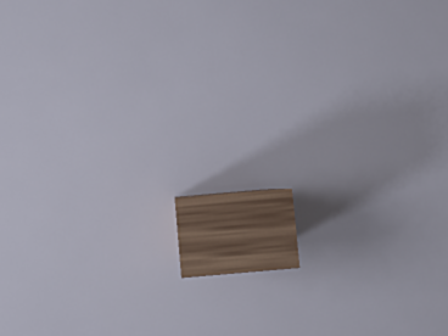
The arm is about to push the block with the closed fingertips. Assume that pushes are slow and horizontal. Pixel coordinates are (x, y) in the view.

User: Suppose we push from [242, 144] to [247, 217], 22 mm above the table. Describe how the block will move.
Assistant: It slides, and turns clockwise by about 20° (seen from above).
